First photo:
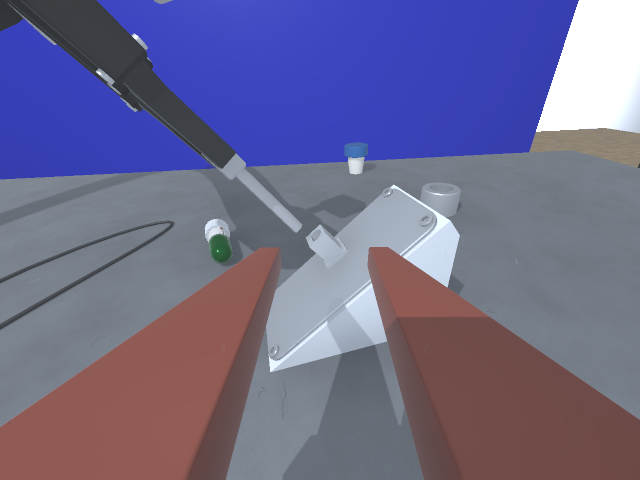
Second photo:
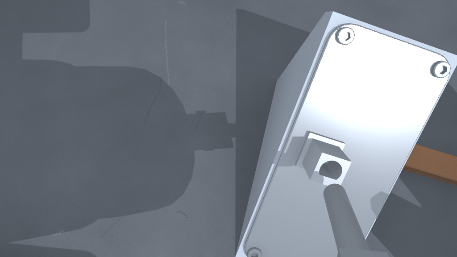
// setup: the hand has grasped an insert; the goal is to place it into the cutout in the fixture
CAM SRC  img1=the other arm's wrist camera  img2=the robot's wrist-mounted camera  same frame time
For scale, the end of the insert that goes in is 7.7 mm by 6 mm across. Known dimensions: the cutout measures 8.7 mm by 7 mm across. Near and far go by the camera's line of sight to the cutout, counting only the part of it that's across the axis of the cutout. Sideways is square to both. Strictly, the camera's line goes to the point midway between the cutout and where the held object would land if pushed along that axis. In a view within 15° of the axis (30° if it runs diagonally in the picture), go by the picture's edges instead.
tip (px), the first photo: [297, 229]
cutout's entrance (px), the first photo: [315, 235]
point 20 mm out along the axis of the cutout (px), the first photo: [290, 213]
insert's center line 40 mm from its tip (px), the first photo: [241, 175]
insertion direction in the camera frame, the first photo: [0.64, 0.57, 0.52]
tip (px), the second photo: [334, 193]
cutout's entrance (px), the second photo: [330, 171]
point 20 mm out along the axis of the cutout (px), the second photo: [347, 197]
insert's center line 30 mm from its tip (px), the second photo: [350, 240]
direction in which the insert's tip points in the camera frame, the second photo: [0.15, -0.24, 0.96]
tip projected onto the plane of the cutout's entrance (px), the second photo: [326, 180]
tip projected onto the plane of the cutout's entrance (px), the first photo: [310, 240]
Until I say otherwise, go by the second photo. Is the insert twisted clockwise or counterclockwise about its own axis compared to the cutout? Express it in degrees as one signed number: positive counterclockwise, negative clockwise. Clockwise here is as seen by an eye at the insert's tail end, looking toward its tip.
18
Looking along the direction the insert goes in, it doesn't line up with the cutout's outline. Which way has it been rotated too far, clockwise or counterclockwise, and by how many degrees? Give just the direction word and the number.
counterclockwise 18
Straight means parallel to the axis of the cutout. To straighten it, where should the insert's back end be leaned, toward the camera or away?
It should be leaned away from the camera.
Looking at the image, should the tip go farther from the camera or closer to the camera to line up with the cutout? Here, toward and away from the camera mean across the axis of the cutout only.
closer
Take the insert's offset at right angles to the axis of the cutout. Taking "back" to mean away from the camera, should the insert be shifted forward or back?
forward
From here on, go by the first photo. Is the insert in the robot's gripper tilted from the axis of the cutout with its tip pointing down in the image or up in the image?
down
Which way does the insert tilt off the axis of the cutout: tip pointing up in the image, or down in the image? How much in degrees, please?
down, 3°
